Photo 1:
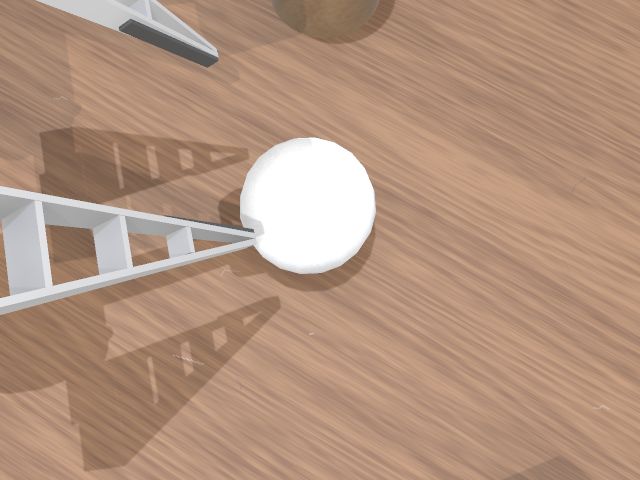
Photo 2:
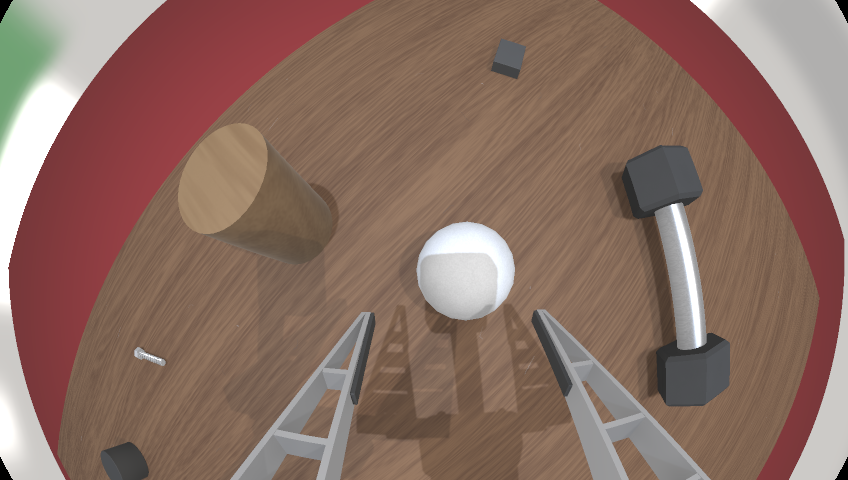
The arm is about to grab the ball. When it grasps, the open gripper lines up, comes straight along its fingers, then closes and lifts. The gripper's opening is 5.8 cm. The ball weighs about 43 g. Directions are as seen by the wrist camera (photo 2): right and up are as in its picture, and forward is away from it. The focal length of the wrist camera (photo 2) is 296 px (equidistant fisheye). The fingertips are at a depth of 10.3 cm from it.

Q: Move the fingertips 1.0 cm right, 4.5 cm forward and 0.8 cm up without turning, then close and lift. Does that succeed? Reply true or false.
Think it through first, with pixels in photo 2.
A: Open fingertips: (407, 279) and (520, 278)
Their height above the table: 3.2 cm
Way in: clear.
The fingers overlap it by 1.8 cm from their tips.
Width at the pads: 4.8 cm
Once gripped, the pads press on it about 15° from head-on.
Weight: about 43 g
Center of mass: (465, 270)
The pads can hold that.
Answer: true

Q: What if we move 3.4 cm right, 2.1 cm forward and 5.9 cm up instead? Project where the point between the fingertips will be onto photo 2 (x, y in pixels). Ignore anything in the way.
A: (525, 170)

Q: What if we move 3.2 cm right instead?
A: (539, 314)

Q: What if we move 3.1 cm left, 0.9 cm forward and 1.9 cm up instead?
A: (372, 262)

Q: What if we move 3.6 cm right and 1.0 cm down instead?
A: (545, 340)

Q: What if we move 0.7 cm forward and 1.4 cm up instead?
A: (454, 277)

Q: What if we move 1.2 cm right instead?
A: (487, 317)

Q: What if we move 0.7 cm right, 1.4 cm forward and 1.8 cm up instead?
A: (470, 264)

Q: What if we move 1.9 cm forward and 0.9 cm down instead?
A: (450, 327)
